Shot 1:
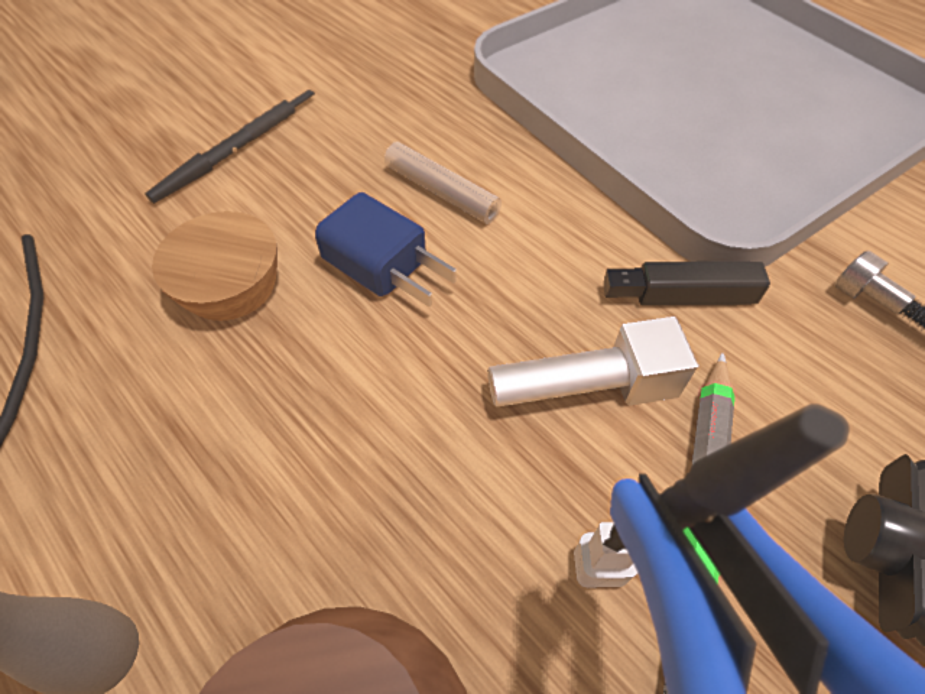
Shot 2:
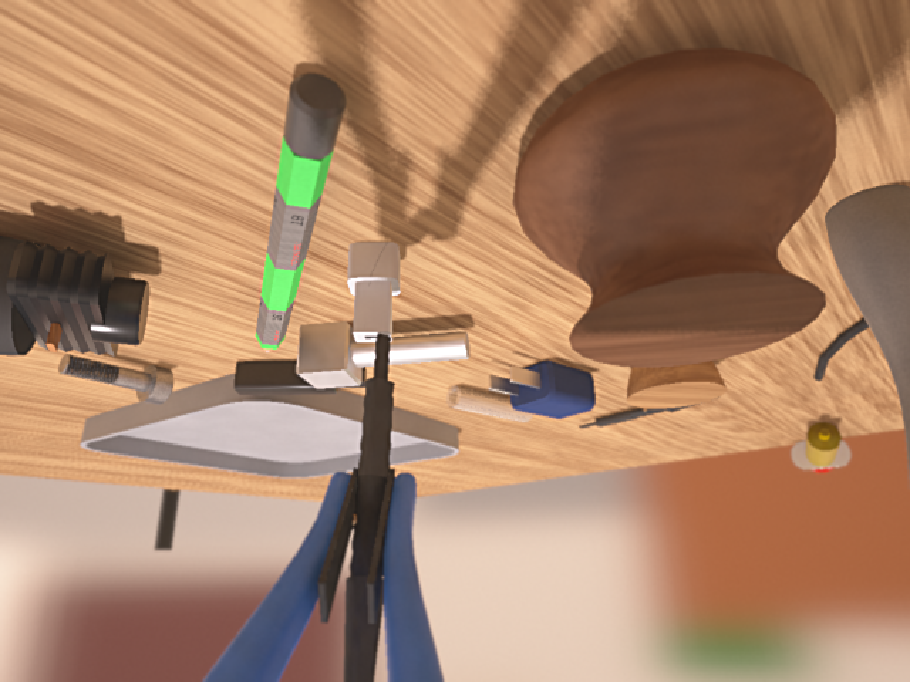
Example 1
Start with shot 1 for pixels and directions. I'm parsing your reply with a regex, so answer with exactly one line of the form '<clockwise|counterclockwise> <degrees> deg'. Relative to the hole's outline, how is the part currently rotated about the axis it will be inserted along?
clockwise 28.5 deg

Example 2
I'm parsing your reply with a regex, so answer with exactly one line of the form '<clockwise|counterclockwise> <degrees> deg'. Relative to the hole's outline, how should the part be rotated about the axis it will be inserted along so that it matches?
counterclockwise 28.5 deg

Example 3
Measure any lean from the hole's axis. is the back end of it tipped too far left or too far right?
right

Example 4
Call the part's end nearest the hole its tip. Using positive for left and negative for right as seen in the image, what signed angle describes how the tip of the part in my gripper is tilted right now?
2.0°

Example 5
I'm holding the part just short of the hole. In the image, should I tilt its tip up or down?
Down

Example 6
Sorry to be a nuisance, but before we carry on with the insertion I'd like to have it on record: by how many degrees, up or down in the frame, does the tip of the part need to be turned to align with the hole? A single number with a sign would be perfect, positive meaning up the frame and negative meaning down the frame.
-7.5°

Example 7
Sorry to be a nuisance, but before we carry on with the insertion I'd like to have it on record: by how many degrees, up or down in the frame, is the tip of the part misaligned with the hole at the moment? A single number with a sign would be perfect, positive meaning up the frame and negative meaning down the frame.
+7.5°

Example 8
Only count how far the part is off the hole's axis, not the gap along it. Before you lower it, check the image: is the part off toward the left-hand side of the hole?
Yes

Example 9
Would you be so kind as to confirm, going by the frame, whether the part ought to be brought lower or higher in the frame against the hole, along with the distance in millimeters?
Higher, 2.1 mm

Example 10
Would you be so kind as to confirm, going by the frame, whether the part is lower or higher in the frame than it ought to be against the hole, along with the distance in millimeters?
Lower, 2.1 mm

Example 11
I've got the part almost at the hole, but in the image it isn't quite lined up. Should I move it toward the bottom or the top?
top

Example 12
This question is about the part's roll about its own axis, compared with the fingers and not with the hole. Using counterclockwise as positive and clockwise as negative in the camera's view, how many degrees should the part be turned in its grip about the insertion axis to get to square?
+28.5°

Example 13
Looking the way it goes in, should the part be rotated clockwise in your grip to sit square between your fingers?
No

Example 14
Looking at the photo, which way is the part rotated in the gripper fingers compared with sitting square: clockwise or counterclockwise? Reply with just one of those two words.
clockwise
